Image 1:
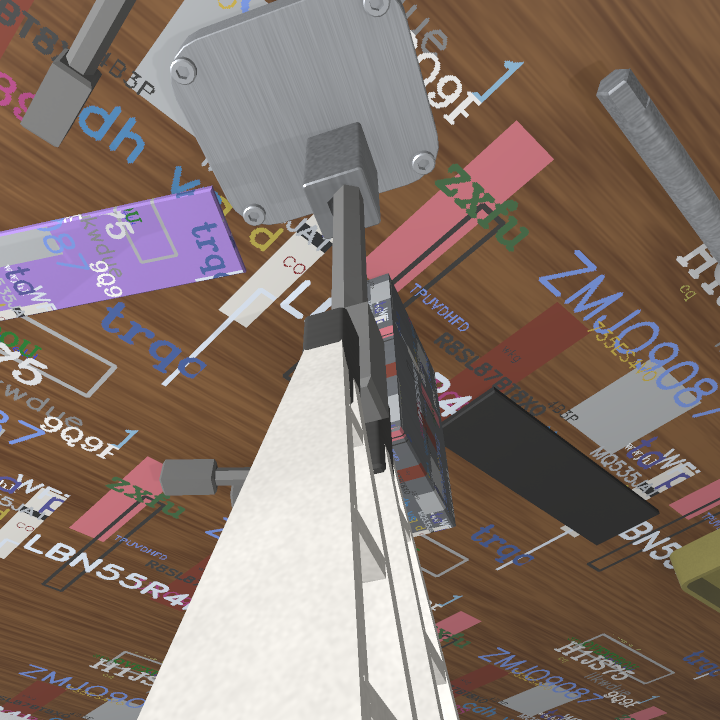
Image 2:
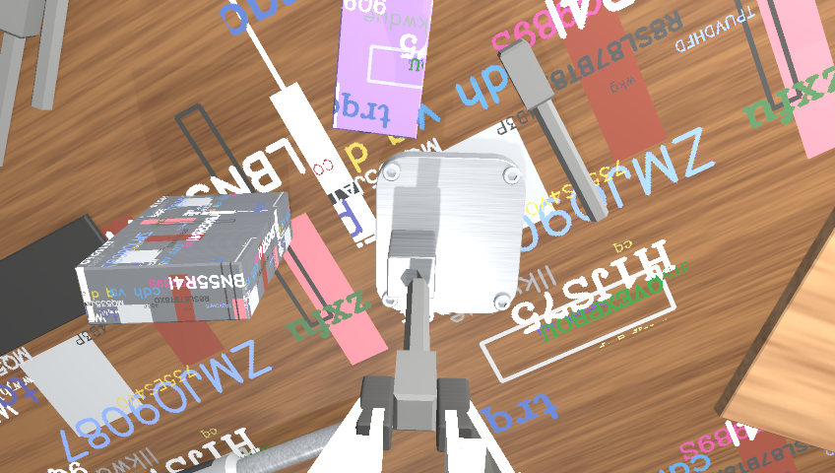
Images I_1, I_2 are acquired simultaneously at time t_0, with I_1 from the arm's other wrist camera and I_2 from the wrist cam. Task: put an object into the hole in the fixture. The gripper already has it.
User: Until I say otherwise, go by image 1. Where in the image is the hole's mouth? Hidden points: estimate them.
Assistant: (342, 205)
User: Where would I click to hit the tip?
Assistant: (348, 197)
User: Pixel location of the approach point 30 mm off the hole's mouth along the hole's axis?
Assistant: (342, 278)
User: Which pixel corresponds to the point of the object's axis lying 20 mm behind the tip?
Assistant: (349, 243)
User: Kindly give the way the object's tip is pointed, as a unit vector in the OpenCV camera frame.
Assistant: [-0.02, -0.67, 0.74]
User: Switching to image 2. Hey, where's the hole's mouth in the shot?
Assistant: (411, 278)
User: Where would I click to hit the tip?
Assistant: (418, 287)
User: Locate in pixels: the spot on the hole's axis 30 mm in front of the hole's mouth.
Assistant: (408, 321)
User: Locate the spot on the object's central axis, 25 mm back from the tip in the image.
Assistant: (417, 323)
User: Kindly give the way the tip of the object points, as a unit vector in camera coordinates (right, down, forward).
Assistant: [0.01, -0.36, 0.93]
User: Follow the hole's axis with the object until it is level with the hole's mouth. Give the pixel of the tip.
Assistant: (418, 285)
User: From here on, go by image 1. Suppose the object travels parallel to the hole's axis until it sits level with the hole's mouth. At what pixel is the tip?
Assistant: (348, 194)
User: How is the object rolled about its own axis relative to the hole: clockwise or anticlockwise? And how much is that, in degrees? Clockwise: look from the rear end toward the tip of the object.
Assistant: 0°
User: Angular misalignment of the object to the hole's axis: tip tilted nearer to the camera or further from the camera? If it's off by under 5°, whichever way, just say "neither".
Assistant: neither
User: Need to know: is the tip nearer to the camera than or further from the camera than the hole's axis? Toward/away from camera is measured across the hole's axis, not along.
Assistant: Nearer
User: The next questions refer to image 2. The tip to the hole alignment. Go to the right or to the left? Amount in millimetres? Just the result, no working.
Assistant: 2 mm left
